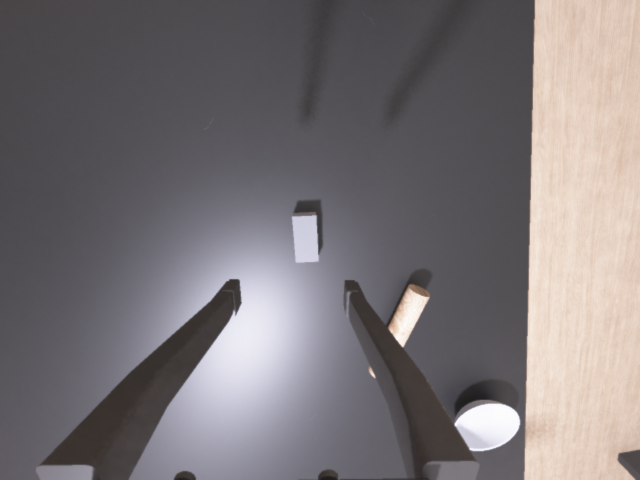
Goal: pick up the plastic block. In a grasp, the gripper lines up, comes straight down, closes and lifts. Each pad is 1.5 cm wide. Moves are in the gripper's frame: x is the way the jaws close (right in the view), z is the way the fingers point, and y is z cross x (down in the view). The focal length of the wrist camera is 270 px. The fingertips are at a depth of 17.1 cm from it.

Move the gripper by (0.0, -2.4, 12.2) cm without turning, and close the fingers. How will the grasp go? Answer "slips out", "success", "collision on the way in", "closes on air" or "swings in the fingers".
success
